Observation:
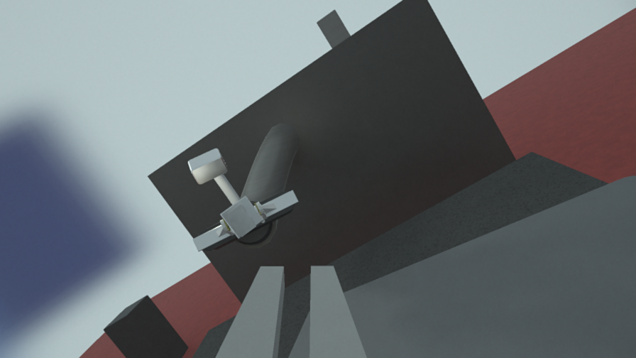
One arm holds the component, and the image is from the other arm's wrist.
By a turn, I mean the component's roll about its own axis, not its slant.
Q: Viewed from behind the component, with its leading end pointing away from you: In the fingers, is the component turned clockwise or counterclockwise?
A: clockwise
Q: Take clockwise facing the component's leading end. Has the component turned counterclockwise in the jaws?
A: yes
